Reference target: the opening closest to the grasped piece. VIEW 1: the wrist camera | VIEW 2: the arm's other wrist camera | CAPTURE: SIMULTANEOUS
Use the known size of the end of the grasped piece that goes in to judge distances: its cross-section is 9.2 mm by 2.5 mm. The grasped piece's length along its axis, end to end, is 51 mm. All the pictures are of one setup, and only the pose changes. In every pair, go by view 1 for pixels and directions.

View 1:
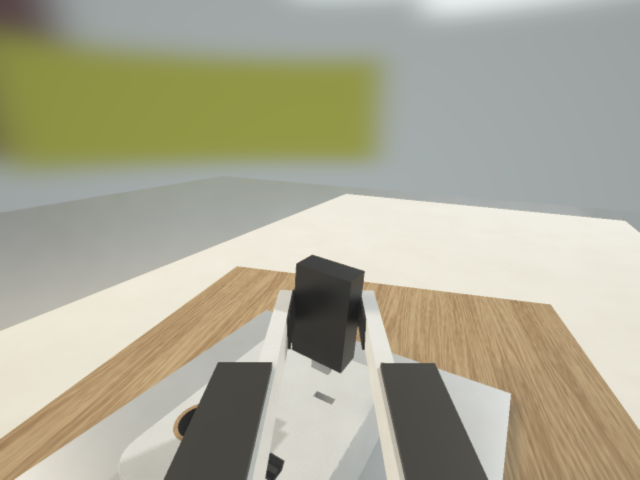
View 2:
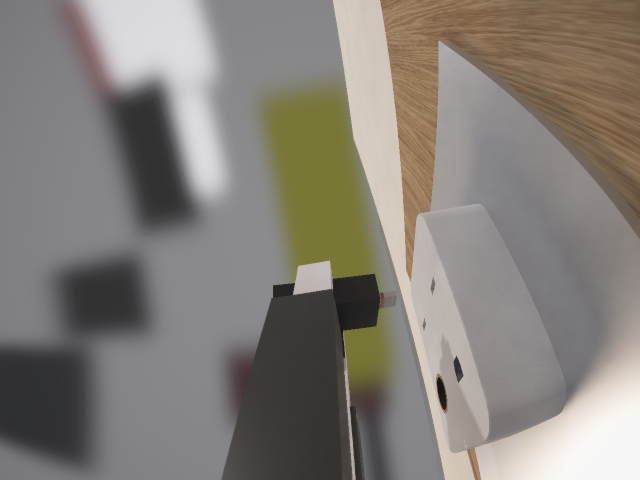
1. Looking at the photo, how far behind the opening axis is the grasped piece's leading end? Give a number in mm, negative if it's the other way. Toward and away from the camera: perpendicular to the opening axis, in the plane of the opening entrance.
-2.1

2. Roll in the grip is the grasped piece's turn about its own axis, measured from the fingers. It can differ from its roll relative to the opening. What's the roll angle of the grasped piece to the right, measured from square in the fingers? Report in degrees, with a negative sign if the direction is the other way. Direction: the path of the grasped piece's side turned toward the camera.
-31

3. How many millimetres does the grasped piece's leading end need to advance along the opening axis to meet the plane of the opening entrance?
17.8 mm

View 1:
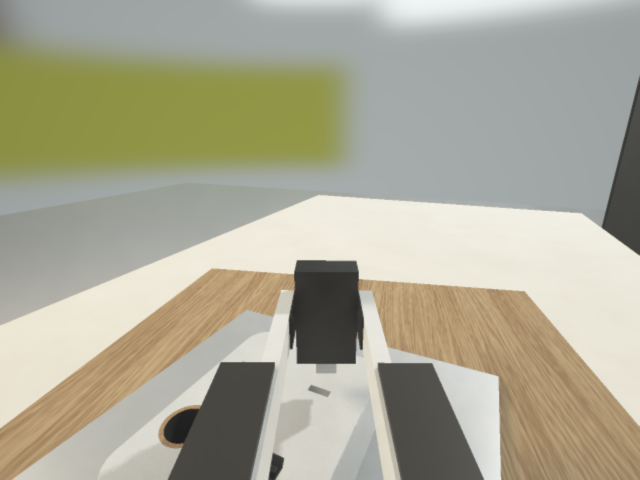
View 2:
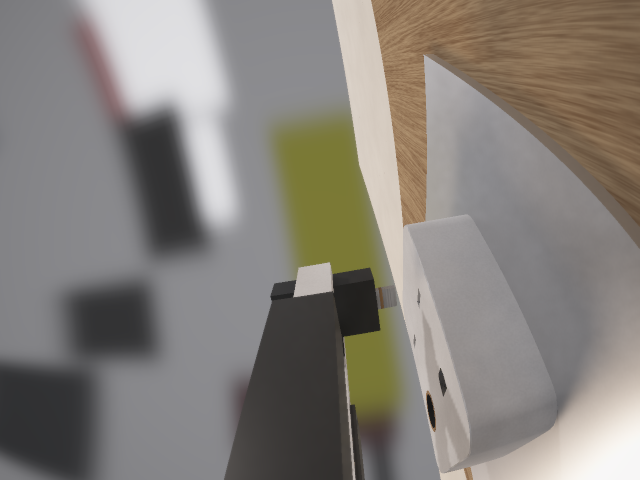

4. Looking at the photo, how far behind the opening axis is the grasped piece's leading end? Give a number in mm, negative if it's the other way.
0.6

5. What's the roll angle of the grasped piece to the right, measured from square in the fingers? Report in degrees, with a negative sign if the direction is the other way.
0

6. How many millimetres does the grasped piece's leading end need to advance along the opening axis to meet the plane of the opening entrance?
9.9 mm

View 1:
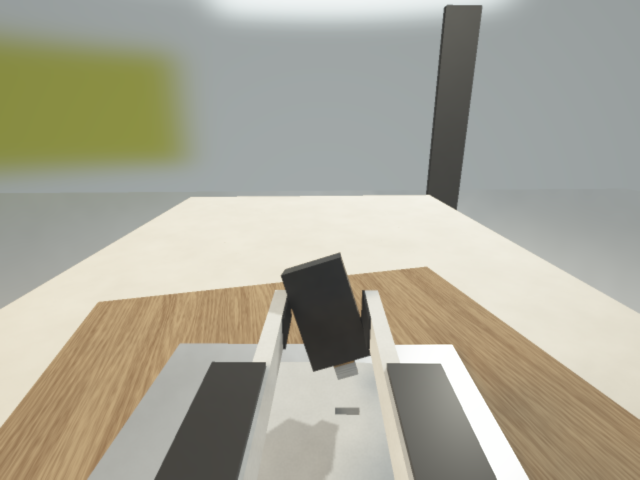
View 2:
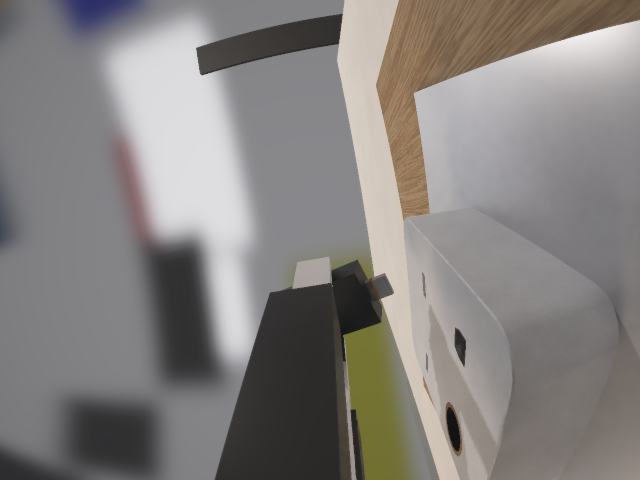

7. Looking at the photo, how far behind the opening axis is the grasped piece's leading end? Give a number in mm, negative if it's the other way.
6.4

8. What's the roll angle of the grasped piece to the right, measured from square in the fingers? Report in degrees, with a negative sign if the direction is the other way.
-2

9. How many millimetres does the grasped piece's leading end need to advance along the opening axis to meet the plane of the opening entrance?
12.7 mm

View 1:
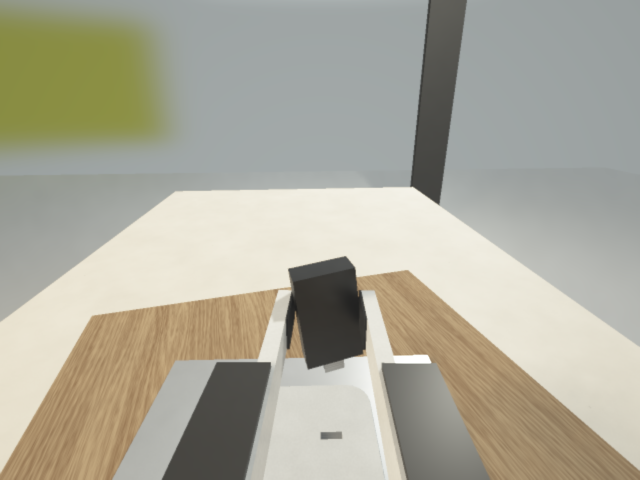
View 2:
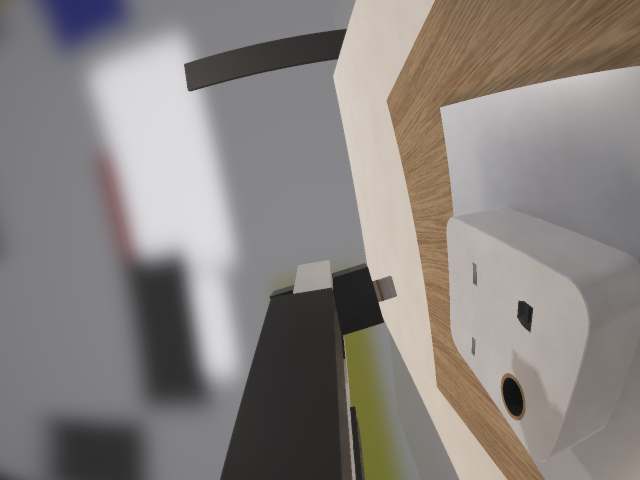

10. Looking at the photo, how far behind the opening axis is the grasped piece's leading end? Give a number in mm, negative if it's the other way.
4.8

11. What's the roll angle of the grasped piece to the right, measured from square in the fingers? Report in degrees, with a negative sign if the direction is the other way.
15

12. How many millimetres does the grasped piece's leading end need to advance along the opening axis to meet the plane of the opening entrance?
36.7 mm

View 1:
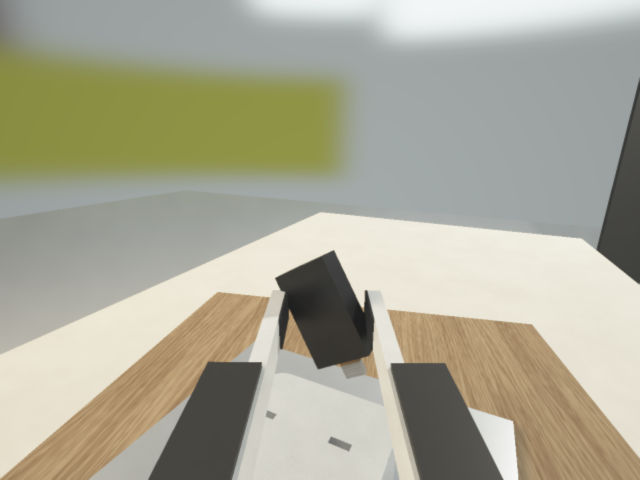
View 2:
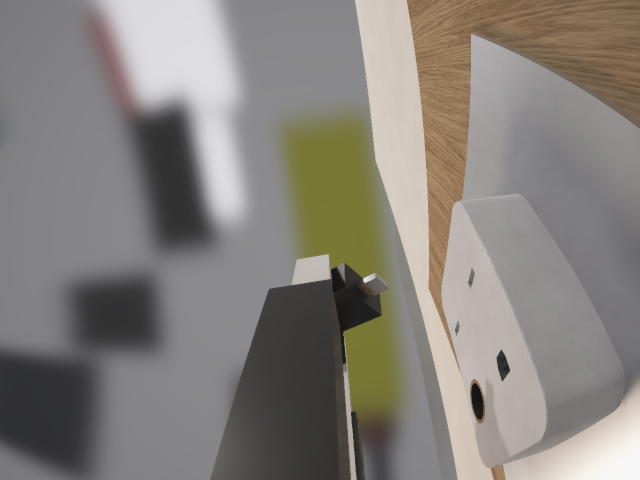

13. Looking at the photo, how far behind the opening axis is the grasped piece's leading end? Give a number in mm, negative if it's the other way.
-0.7

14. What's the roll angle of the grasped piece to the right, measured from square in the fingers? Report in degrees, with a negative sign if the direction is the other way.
-28

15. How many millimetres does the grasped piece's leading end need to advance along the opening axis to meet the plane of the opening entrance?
37.2 mm

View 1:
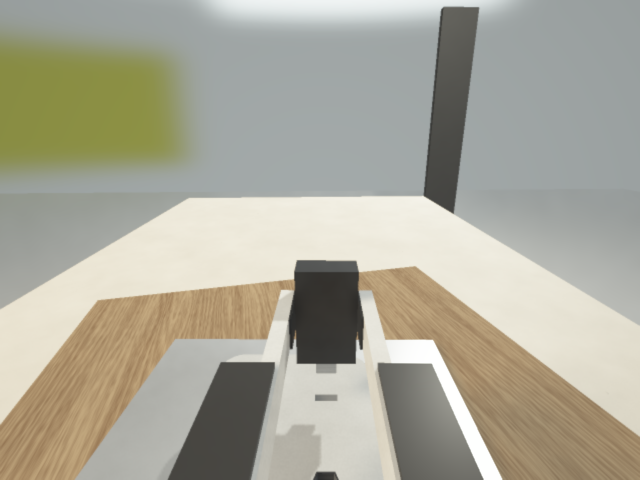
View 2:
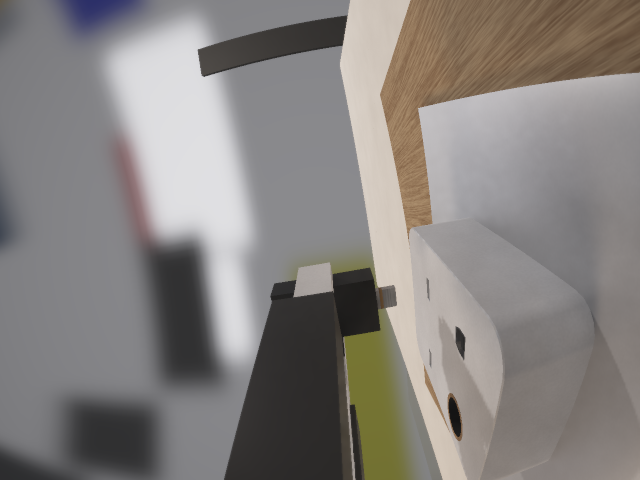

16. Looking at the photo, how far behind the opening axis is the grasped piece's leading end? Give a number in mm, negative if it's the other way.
0.0

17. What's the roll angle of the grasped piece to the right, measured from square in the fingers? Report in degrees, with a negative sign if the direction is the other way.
0

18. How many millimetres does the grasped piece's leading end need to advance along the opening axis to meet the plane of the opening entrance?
14.6 mm
